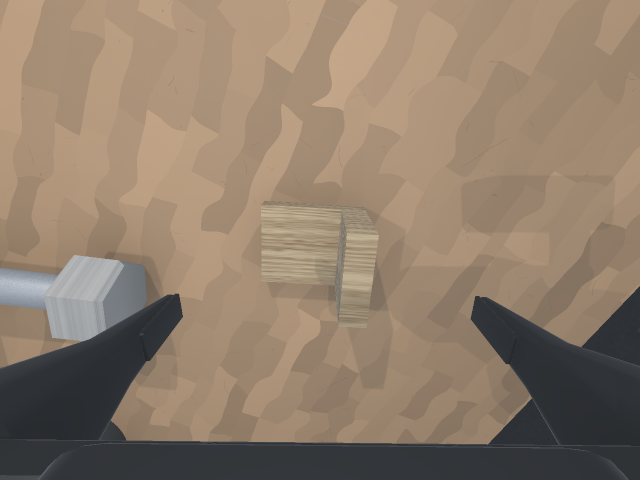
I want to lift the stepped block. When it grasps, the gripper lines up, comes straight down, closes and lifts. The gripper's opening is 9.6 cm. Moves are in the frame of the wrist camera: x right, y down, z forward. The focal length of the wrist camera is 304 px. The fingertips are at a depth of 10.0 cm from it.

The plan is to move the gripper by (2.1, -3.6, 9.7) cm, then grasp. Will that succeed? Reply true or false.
true

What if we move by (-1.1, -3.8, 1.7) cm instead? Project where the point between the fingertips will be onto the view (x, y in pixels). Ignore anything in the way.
(296, 198)

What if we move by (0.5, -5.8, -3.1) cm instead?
(352, 82)

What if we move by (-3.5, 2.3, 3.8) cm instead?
(248, 338)

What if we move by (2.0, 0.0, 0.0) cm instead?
(385, 306)

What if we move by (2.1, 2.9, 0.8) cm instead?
(384, 381)

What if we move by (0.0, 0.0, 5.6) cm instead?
(324, 282)

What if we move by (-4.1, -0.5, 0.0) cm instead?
(200, 291)
